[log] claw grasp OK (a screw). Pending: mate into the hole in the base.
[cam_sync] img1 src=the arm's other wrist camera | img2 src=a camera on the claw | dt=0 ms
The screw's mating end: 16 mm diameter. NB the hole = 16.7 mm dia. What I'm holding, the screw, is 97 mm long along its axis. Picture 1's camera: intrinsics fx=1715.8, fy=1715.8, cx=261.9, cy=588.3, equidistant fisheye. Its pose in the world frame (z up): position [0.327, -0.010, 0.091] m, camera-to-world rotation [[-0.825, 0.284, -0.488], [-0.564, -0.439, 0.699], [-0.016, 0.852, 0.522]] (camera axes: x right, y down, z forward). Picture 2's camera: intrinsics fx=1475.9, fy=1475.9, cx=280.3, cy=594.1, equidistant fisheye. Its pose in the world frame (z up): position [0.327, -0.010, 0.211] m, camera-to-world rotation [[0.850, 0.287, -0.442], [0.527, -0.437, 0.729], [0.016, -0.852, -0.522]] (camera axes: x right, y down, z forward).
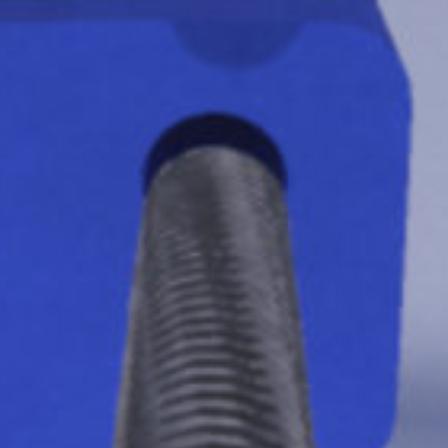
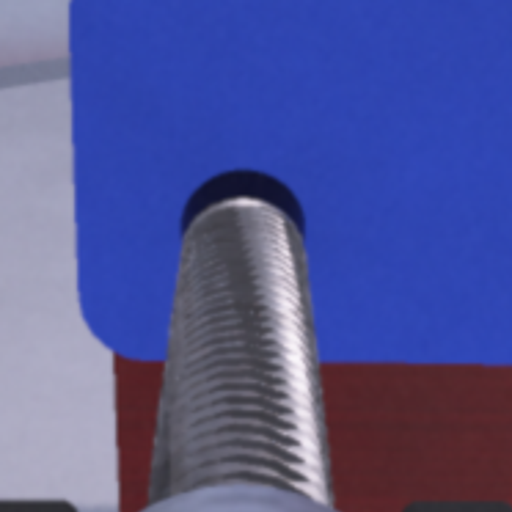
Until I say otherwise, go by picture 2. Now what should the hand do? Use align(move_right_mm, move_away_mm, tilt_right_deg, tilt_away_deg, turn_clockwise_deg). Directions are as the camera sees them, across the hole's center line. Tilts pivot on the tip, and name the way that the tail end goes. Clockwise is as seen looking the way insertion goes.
align(0.0, 0.0, 0, 0, 0)
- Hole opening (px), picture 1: (214, 181)
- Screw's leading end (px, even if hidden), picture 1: (214, 213)
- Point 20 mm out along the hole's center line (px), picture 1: (214, 240)
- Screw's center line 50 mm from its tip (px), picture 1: (214, 410)
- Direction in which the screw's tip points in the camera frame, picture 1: [-0.02, -0.52, 0.85]
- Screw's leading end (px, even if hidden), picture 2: (242, 255)
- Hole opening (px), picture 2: (242, 229)
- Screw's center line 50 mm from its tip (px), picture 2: (241, 422)
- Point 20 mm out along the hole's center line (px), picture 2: (242, 279)
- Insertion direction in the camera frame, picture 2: [-0.02, -0.52, 0.85]
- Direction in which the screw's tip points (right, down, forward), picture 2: [-0.02, -0.52, 0.85]
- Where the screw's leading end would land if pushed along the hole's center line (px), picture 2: (243, 229)
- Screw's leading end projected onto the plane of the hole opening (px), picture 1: (214, 181)
